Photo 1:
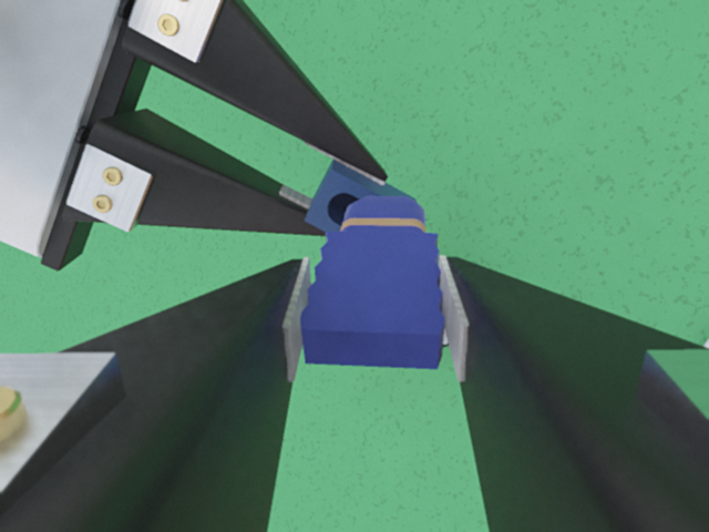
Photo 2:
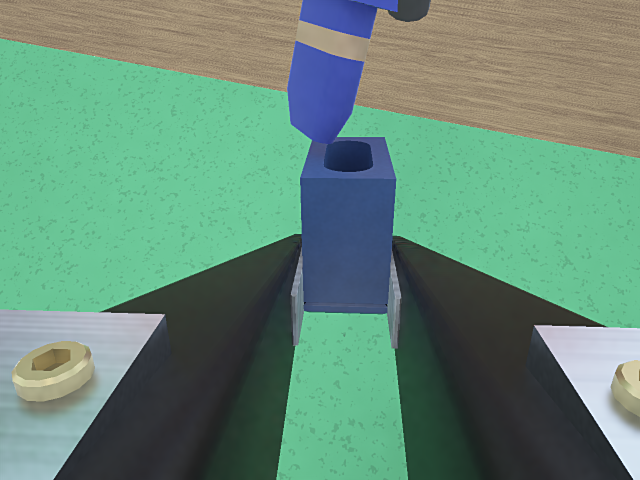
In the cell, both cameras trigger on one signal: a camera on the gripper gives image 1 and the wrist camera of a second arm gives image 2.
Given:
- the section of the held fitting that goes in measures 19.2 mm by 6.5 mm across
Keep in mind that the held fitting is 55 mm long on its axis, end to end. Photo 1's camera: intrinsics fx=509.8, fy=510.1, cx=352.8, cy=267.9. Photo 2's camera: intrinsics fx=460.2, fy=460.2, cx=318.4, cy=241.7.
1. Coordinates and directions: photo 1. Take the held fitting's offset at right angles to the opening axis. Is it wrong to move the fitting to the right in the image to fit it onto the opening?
Yes

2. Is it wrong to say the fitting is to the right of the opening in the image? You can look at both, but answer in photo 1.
No

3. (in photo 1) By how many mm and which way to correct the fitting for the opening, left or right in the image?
5.1 mm left

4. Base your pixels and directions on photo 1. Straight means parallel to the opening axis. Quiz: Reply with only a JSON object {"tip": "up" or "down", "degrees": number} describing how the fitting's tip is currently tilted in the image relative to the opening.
{"tip": "up", "degrees": 11}

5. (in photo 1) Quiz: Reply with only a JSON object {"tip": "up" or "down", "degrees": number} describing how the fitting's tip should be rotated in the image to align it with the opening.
{"tip": "down", "degrees": 11}

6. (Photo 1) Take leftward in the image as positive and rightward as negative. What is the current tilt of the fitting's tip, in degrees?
-6°

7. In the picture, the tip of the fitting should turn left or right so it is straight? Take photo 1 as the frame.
left

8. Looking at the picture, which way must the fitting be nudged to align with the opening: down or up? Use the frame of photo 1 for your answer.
Down

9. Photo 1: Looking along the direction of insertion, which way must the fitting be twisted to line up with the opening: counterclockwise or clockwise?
clockwise

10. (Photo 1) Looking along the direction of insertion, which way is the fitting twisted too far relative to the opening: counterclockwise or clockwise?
counterclockwise
